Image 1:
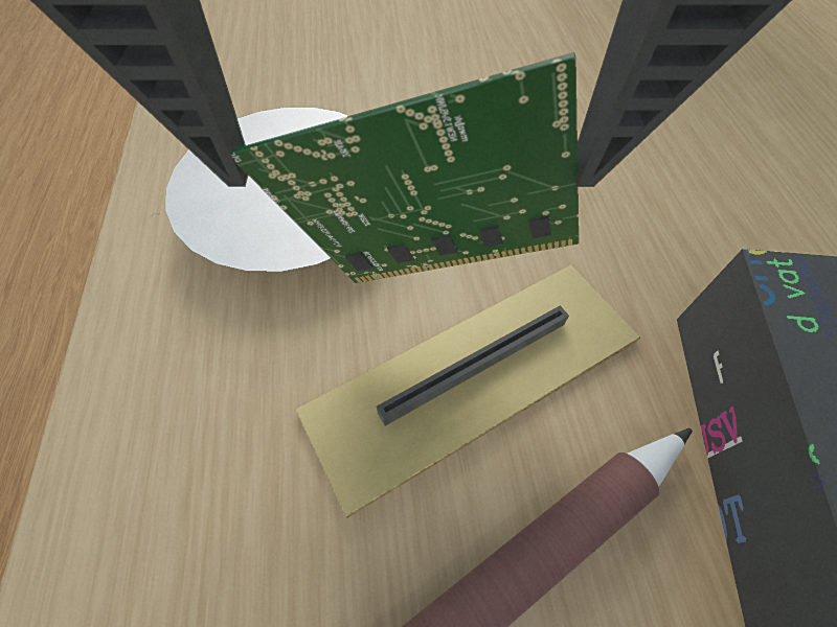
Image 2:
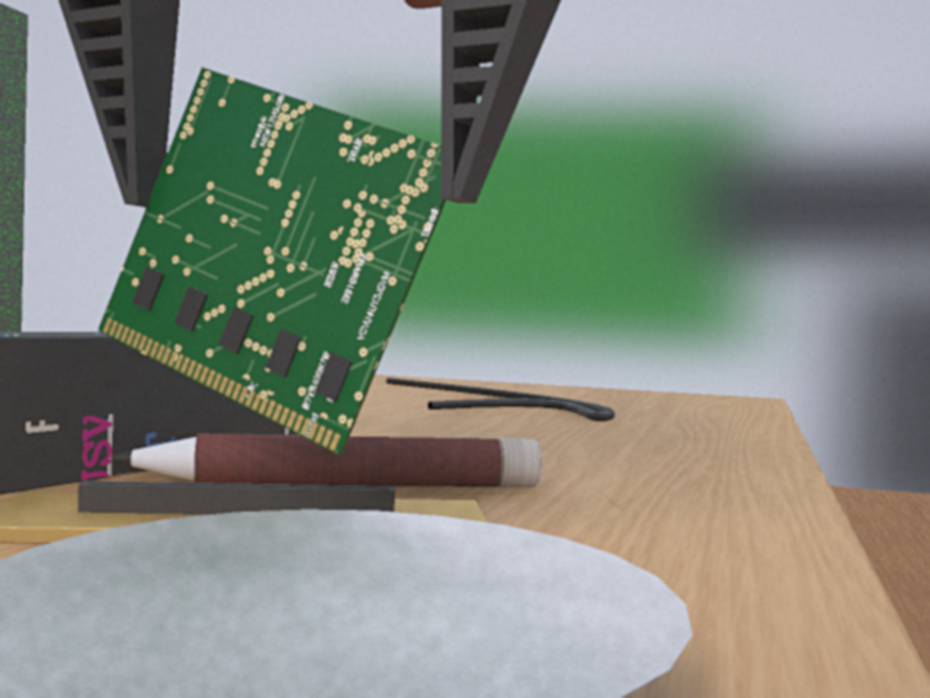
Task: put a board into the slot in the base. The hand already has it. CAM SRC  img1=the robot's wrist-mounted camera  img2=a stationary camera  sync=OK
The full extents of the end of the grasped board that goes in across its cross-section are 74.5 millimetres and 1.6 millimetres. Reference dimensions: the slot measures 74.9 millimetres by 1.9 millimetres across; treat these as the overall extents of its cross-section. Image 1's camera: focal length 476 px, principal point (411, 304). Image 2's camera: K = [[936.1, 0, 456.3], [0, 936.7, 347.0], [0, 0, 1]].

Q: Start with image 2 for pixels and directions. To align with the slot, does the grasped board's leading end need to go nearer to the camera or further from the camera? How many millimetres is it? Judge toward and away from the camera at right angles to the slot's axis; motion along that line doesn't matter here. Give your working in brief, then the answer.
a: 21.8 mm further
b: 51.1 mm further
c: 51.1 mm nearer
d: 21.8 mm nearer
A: Image 2: leading end at (211, 388), slot at (240, 485)
Image 1: leading end at (459, 263), slot at (478, 358)
Let g be the gap along the axis, d the offset away from image 2's camera, and s the offset to the right in image 2
s ≈ -7.5 mm
In image 2 it looks 21.9 mm out along the axis: 0.98 g + 0.19 d = 21.9
In image 1 it looks -13.9 mm across the axis (right is positive): 0.83 d - 0.56 s = -13.9
Solving: g = 26.6 mm, d = -21.8 mm
=> a

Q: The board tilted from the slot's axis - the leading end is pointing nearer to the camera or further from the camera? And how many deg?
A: 5 deg further

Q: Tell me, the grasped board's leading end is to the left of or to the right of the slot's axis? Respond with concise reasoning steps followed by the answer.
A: Leading end at (211, 388), slot at (240, 485)
Gap along the axis ≈ 26.5 mm
Pushed straight in, it lands at (208, 503)
Its miss has a component of 31.9 px to the left
Scale that way ≈ 4.26 px/mm
Offset = 31.9 / 4.26 = 7.5 mm
=> left

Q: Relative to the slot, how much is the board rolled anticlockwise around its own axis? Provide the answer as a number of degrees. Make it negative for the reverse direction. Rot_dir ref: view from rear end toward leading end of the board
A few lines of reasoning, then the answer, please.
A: Across its leading end, its midline runs from (104, 332) to (334, 452)
Matched to the slot, that would run from (60, 329) to (357, 445)
So it's rolled about 30° clockwise
=> -30
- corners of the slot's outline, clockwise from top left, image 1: (386, 406), (556, 311), (560, 315), (389, 410)
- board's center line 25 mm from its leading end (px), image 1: (439, 222)
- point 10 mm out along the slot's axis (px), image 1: (481, 345)
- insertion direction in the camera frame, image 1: [0.00, 0.53, 0.85]
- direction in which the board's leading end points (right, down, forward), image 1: [0.31, 0.38, 0.87]
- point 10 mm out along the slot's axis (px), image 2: (241, 446)
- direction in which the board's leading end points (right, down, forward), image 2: [-0.38, 0.92, 0.04]
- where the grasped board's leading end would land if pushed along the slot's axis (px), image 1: (453, 306)

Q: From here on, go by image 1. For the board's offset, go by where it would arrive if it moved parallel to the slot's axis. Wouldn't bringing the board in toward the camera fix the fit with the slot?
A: Yes

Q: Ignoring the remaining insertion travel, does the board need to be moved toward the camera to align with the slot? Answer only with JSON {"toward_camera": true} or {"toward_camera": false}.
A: {"toward_camera": true}
